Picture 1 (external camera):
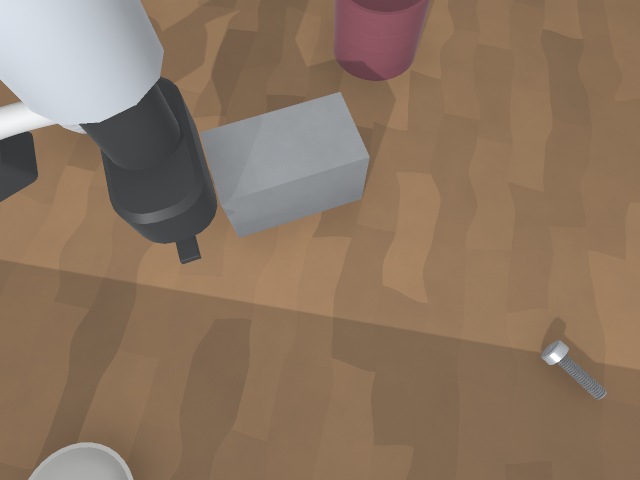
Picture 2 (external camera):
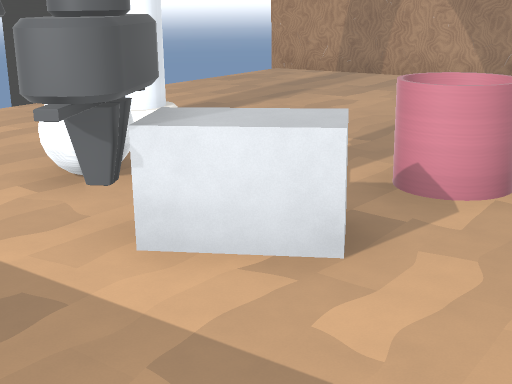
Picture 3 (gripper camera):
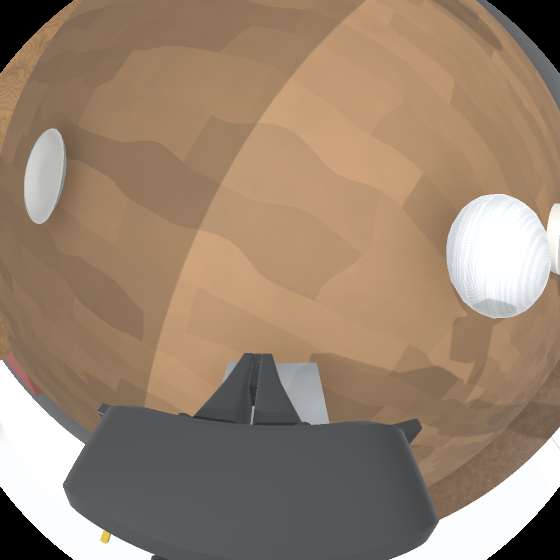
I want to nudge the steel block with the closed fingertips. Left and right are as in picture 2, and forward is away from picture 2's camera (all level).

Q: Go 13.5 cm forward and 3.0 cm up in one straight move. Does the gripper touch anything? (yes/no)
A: no
